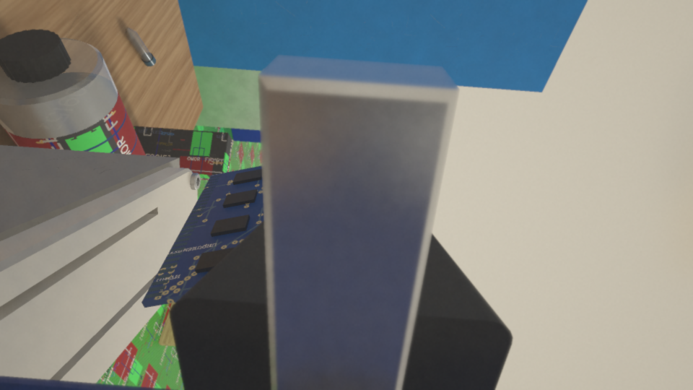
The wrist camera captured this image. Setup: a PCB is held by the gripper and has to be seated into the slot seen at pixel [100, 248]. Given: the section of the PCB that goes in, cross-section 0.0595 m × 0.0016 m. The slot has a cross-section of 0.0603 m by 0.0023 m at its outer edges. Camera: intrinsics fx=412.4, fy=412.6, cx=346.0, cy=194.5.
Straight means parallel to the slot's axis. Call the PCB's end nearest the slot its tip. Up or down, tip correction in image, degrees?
Up 13.7°

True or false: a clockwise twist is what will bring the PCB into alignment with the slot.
True

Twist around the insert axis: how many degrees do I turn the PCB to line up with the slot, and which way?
14.5°, clockwise

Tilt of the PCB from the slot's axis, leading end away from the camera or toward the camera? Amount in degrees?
away, 6.0°

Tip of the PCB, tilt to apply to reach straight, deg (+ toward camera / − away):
6.0°

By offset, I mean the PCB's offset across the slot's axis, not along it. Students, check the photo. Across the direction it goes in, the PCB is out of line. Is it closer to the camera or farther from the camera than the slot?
Farther

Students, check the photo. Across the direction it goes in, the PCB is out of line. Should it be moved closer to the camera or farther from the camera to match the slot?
Closer
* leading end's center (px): (184, 226)
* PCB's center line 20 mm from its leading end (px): (257, 213)
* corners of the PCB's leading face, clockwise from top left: (209, 176), (211, 180), (145, 304), (142, 299)
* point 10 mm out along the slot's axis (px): (144, 250)
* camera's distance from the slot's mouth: 11.1 cm
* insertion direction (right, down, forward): [-1.00, -0.07, -0.02]
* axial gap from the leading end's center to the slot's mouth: 13 mm
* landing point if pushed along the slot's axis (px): (136, 223)
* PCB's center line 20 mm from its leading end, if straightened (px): (259, 231)
